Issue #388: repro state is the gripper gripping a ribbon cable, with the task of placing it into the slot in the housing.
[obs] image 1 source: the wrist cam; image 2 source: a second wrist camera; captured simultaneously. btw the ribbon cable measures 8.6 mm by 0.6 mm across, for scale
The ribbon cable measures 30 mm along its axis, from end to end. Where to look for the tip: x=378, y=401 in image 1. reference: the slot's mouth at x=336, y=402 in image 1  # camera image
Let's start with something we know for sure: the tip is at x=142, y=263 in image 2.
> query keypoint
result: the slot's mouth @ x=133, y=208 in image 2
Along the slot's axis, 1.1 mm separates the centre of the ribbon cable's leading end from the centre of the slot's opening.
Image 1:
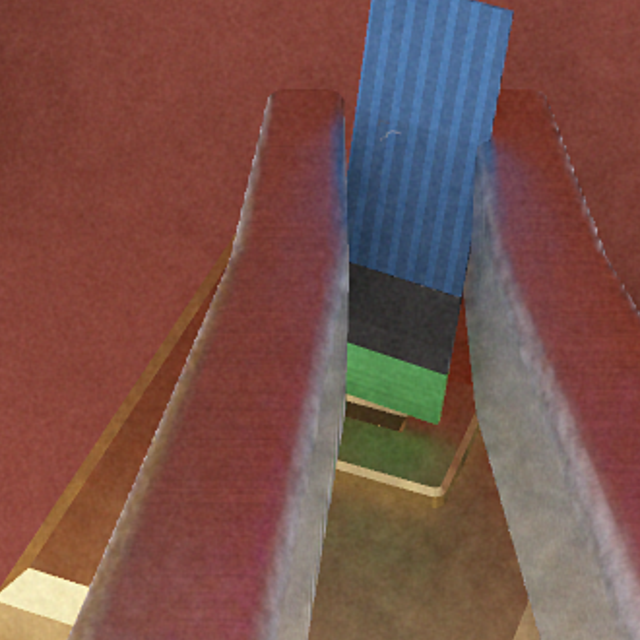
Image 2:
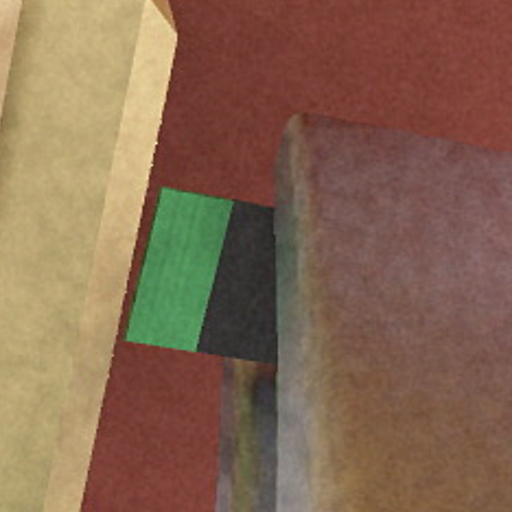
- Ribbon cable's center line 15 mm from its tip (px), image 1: x=409, y=208
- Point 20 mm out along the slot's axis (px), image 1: x=340, y=167
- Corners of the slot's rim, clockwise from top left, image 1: x=274, y=377, x=406, y=414, x=398, y=428, x=266, y=391
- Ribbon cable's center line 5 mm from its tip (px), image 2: x=230, y=278
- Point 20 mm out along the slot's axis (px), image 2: x=494, y=274
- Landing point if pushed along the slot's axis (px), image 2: x=123, y=260
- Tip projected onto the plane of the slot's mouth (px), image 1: x=377, y=413
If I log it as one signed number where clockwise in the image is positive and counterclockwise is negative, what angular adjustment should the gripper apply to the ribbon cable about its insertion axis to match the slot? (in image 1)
-2°
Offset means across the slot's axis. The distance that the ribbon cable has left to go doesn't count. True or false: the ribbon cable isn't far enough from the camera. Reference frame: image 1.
True
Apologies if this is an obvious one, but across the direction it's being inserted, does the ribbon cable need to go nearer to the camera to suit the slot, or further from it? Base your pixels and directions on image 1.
further
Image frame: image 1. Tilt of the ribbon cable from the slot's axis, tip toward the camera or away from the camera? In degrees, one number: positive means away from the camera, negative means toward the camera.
-9
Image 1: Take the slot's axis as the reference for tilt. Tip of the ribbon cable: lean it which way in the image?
Right
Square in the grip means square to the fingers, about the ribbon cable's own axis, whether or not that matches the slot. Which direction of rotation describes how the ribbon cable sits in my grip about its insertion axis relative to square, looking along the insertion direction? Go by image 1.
Clockwise
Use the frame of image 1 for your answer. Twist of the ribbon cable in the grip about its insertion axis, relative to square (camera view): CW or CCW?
CW
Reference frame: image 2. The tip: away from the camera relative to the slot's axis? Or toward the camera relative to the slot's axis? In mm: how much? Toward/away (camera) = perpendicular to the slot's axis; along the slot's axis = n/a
Away, 0.9 mm
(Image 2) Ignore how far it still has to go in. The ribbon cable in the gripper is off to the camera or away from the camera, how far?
Away from the camera, 0.9 mm.
